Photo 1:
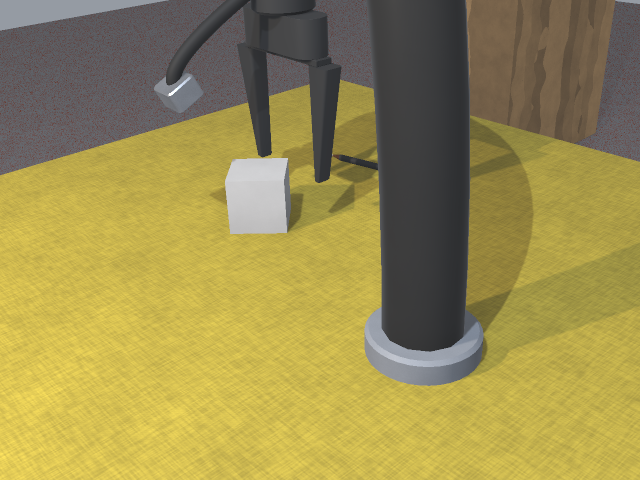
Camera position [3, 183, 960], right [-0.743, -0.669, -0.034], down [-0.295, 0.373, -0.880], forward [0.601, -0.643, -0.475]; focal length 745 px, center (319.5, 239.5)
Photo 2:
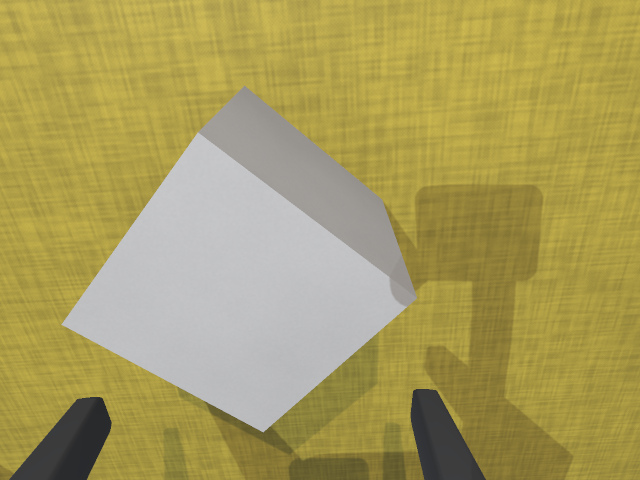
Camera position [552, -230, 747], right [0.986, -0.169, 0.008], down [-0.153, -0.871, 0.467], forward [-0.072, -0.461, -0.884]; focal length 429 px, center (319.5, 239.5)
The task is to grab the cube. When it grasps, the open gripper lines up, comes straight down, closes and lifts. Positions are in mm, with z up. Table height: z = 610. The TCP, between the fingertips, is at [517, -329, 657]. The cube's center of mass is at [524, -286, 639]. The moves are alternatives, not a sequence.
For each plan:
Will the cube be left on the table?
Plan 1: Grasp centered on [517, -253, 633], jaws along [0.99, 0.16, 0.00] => Yes
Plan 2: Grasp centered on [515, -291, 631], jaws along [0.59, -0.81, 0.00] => No
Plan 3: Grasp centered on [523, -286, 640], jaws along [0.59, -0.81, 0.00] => No
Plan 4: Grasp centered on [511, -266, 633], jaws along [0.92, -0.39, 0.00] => Yes
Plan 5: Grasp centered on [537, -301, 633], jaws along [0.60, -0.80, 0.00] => Yes
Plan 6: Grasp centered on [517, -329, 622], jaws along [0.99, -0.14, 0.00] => Yes
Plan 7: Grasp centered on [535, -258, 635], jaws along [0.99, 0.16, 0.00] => Yes
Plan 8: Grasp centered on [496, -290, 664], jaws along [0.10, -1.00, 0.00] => Yes
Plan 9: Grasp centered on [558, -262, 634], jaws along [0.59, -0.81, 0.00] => Yes
